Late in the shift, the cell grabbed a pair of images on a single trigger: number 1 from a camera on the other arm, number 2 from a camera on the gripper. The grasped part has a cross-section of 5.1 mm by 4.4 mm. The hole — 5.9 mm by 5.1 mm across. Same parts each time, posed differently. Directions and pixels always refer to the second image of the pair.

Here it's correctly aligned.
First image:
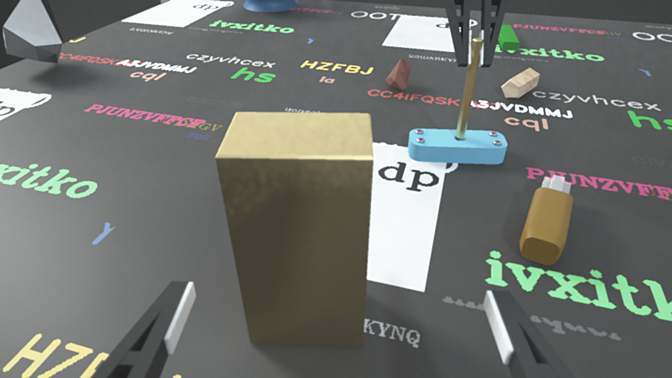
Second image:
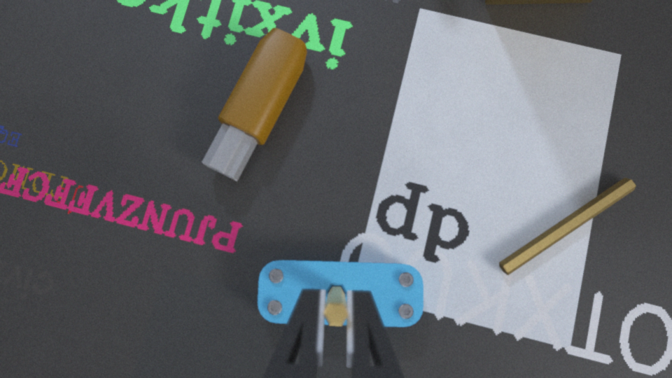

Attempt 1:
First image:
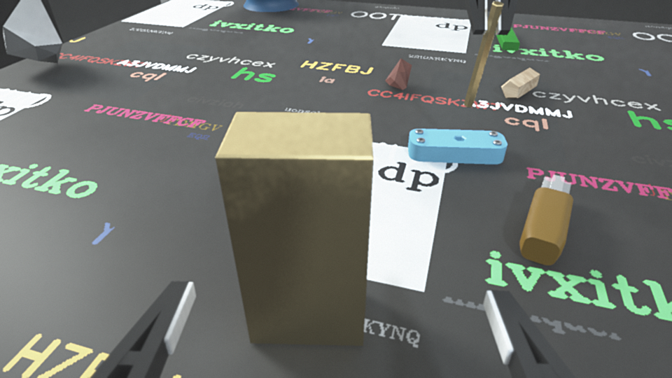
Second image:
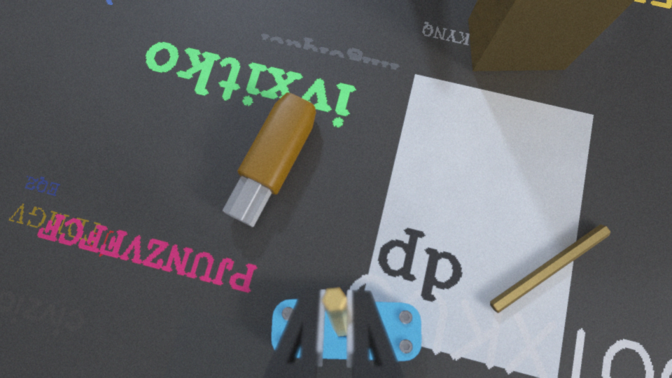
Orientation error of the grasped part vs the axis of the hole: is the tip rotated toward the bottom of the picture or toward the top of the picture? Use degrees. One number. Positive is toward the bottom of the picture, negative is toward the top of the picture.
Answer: +10

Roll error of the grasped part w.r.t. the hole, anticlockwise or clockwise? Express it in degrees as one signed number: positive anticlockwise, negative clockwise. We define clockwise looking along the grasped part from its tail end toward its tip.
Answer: +7

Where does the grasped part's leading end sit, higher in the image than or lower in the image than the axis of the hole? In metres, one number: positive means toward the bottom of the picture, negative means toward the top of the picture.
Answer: -0.0018

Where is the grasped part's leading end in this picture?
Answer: x=341, y=328

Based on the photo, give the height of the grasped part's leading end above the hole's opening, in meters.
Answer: 0.0206
